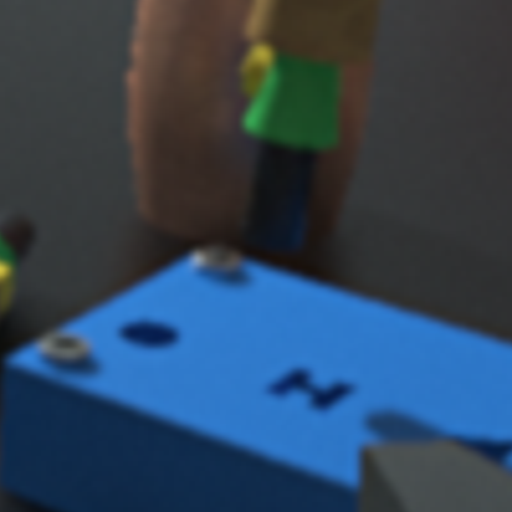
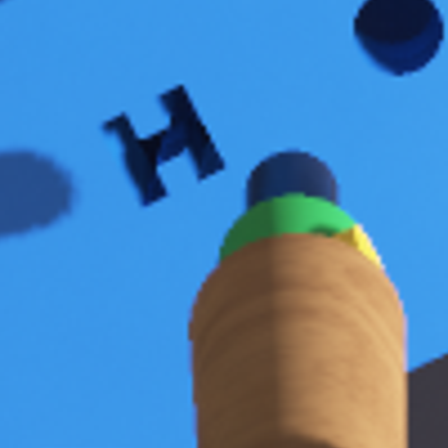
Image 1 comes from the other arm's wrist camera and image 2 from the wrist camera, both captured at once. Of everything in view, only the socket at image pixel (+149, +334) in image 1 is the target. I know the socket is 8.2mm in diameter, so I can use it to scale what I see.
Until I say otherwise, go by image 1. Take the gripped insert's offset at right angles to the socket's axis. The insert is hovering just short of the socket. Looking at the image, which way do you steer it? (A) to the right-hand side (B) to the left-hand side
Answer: B
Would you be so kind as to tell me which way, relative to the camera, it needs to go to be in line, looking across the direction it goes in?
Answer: Away from the camera
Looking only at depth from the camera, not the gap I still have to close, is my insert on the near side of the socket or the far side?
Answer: It's on the near side.
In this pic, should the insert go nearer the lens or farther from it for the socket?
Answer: Farther
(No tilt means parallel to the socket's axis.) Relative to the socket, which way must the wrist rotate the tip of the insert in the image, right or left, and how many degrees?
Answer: Right, 6 degrees
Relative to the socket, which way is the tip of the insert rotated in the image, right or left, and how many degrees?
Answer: Left, 6 degrees
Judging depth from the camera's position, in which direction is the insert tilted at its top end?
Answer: Away from the camera's position
